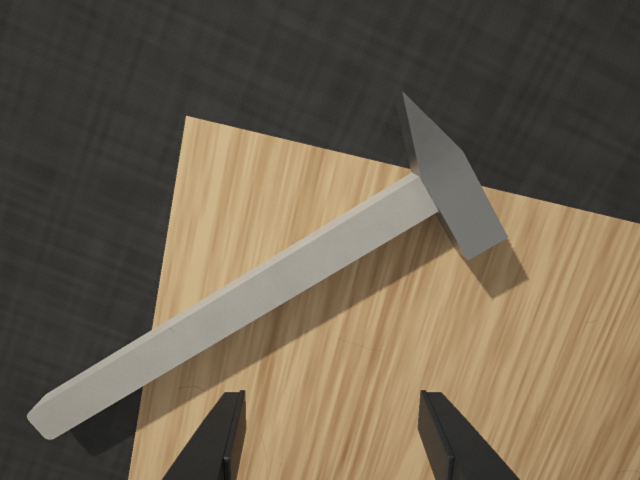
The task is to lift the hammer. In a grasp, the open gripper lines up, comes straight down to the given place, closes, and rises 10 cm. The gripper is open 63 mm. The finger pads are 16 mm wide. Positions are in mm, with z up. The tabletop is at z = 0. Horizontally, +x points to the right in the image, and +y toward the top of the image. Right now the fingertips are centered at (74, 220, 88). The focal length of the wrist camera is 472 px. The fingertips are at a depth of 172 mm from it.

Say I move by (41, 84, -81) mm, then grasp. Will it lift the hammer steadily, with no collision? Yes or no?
Yes
